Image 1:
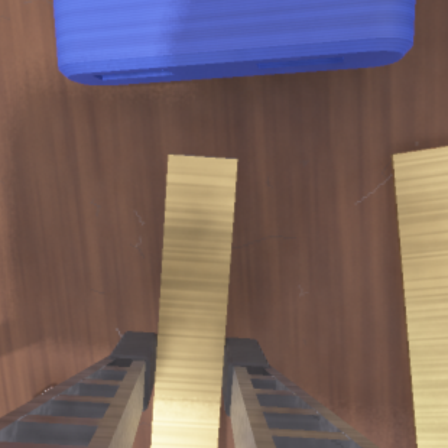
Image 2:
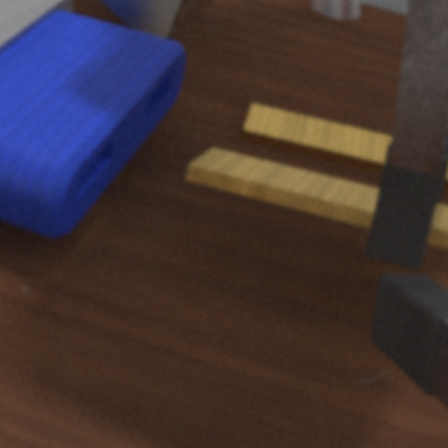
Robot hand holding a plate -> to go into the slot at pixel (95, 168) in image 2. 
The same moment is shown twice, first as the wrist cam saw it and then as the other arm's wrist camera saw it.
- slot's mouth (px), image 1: [133, 75]
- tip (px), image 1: [203, 157]
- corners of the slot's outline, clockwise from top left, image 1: [91, 75], [167, 70], [174, 74], [102, 80]
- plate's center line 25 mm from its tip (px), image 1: [196, 264]
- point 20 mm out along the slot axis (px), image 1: [137, 164]
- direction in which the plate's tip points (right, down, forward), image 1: [0.07, -0.99, -0.09]
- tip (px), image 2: [199, 163]
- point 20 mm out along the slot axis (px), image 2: [181, 196]
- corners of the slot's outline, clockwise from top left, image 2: [113, 138], [111, 159], [76, 200], [78, 178]
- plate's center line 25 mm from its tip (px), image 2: [304, 189]
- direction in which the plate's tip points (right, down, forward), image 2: [-0.88, -0.23, 0.42]
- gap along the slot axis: 18.8 mm
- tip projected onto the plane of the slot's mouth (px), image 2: [123, 139]
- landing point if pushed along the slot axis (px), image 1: [200, 71]
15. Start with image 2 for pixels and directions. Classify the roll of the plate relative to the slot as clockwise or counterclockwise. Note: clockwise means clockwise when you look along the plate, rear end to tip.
clockwise
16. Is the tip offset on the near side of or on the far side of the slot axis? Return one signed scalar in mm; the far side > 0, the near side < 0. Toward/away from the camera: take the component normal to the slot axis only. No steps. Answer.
+13.3
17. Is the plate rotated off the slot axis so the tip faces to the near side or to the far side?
far side
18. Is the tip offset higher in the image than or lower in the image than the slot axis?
higher
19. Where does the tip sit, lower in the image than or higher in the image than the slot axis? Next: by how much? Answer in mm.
8.2 mm higher
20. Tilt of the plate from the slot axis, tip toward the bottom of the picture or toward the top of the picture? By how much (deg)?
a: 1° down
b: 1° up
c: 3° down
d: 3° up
c
